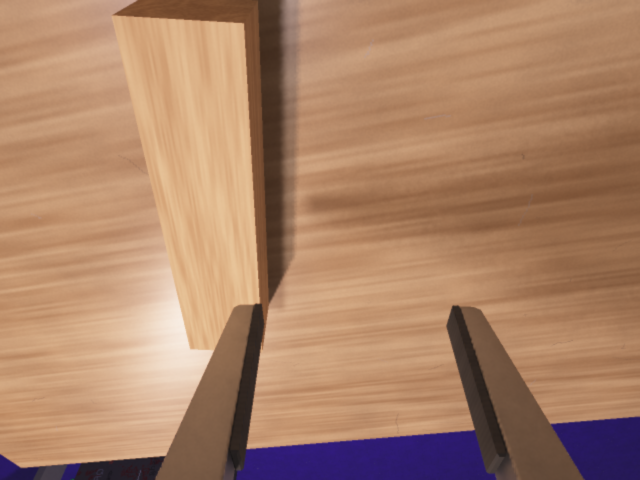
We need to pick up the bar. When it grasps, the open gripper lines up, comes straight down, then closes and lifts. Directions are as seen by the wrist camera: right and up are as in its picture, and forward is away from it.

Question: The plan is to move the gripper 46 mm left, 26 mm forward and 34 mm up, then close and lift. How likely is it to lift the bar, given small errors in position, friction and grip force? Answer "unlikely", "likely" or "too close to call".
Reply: likely

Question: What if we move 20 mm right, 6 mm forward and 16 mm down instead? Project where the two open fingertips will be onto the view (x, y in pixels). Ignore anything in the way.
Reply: (329, 360) and (506, 362)

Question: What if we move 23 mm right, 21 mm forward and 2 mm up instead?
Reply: (337, 295) and (496, 297)

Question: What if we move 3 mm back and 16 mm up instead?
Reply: (262, 261) and (451, 262)

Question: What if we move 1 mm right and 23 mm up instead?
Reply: (266, 235) and (451, 237)

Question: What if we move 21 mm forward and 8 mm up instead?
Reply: (272, 280) and (431, 281)

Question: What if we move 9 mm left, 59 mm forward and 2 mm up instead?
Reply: (260, 285) and (386, 286)

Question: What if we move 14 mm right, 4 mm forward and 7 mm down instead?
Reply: (310, 332) and (491, 334)
